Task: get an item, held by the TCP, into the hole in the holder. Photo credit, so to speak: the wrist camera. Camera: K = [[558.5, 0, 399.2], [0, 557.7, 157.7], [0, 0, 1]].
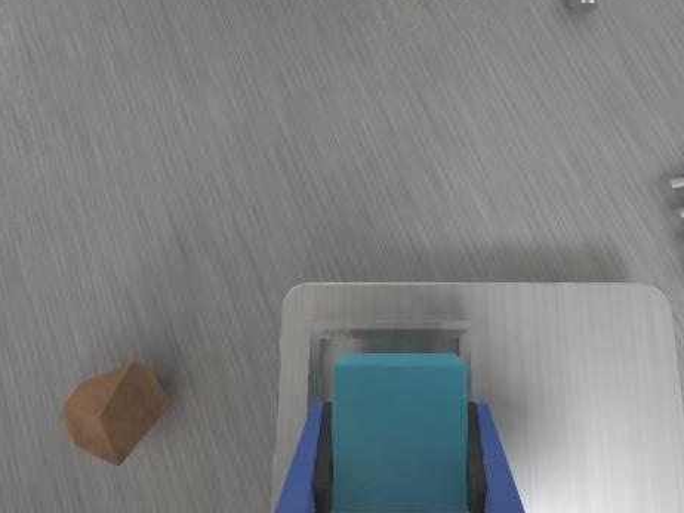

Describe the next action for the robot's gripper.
It's lined up and straight, so push it straight in.
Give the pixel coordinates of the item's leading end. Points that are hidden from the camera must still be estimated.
(399, 412)
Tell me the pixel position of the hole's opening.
(389, 415)
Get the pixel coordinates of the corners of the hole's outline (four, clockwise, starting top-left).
(319, 338), (460, 338), (464, 497), (313, 497)
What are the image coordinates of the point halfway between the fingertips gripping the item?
(399, 414)
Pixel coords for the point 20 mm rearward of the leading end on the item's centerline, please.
(399, 434)
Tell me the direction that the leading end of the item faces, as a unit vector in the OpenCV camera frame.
[0.00, 0.26, 0.97]
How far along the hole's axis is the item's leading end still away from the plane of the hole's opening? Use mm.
Hard to tell when looking along the axis: about 0 to 8 mm. A side view would help.
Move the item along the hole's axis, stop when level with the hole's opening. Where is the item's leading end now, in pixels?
(399, 411)
